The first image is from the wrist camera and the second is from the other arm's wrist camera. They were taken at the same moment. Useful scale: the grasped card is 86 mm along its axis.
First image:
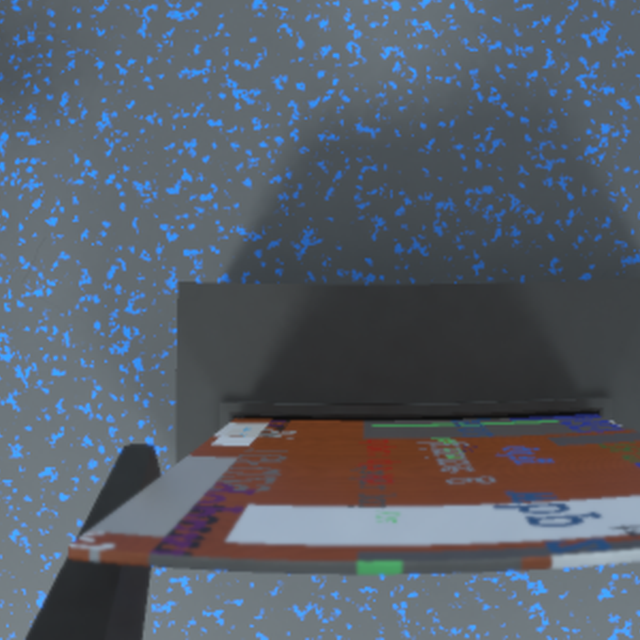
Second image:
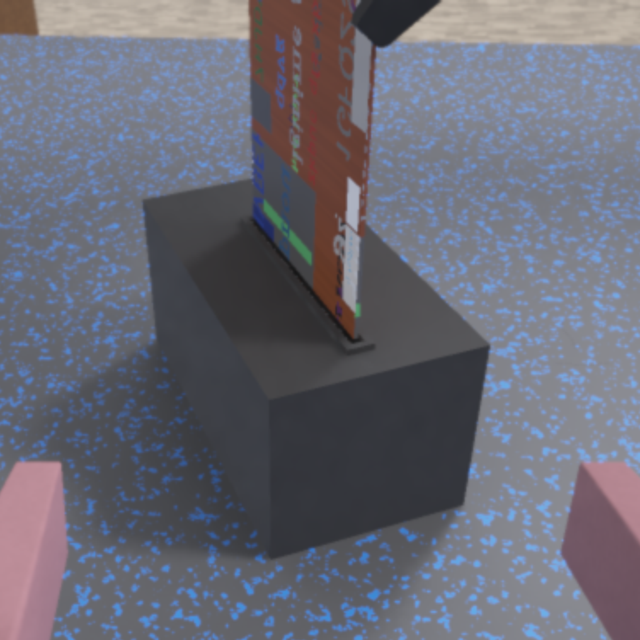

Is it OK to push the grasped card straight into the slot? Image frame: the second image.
Yes. It's lined up and straight, so guide it straight in.
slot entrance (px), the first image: (417, 423)
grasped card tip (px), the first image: (417, 423)
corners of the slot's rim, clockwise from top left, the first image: (235, 415), (596, 410), (596, 423), (235, 427)
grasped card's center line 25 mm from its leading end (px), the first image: (426, 445)
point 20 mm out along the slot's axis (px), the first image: (425, 439)
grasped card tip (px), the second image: (300, 271)
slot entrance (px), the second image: (299, 272)
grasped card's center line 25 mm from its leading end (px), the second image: (301, 158)
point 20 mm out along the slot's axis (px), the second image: (301, 183)
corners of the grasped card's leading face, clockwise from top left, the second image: (255, 219), (258, 219), (354, 335), (350, 336)
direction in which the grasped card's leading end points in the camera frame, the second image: [0.06, 0.78, 0.62]
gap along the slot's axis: 0.2 mm
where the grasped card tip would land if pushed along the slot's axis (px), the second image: (300, 272)
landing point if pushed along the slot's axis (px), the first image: (417, 423)
